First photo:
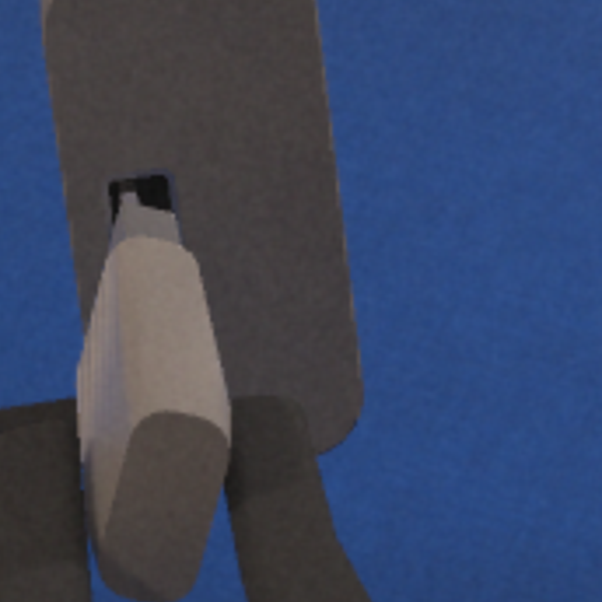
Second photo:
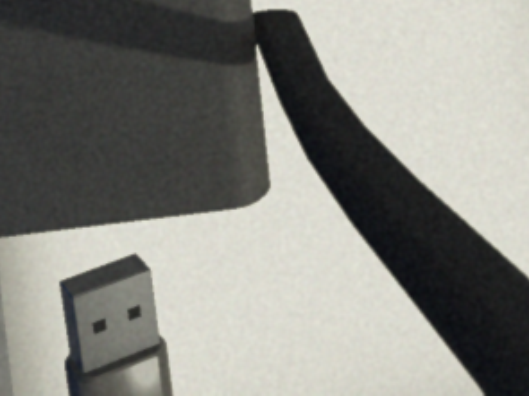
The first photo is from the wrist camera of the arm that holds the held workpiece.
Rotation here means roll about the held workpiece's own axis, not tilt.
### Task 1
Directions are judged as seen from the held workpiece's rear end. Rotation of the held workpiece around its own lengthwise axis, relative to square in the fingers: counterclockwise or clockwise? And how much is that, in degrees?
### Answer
clockwise, 22°

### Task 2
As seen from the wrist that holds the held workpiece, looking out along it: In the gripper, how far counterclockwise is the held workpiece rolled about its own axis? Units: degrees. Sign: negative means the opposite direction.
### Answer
-22

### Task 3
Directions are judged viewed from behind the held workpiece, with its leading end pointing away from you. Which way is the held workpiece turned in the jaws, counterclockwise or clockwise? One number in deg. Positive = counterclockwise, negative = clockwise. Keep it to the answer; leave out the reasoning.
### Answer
-22

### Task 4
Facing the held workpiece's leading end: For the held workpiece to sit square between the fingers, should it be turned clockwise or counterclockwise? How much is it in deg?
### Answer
clockwise, 22°
